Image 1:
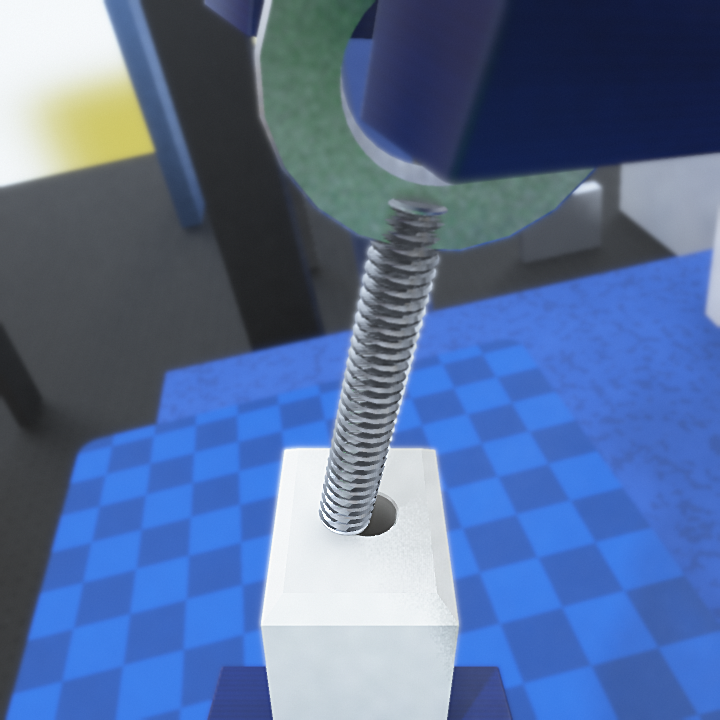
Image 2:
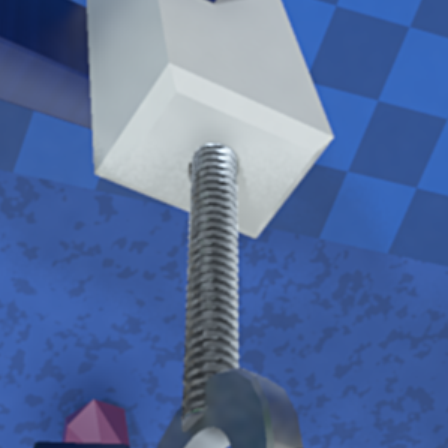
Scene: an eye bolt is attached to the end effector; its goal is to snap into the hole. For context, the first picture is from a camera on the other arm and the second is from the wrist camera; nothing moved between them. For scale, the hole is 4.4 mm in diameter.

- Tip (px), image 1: (344, 515)
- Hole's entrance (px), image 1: (367, 512)
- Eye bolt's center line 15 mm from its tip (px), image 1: (380, 356)
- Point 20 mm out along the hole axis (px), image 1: (370, 275)
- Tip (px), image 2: (214, 157)
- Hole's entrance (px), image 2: (213, 170)
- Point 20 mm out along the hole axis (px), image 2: (249, 346)
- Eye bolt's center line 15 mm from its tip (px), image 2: (212, 297)
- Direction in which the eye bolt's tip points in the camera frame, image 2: [0.03, -0.54, 0.84]
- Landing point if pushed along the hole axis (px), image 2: (213, 151)
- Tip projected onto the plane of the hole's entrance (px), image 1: (344, 523)
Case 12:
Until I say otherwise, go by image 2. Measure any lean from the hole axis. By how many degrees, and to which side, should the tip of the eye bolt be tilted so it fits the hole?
9° to the left
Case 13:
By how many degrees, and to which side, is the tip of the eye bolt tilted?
9° to the right
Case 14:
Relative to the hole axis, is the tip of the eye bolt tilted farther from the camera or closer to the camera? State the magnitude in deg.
4° closer
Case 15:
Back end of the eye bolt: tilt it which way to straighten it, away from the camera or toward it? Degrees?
Toward the camera, 4°
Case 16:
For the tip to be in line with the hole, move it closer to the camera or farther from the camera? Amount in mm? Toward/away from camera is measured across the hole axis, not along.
2.0 mm farther
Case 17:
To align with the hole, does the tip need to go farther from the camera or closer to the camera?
Farther
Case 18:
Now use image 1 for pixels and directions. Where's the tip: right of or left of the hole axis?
Left
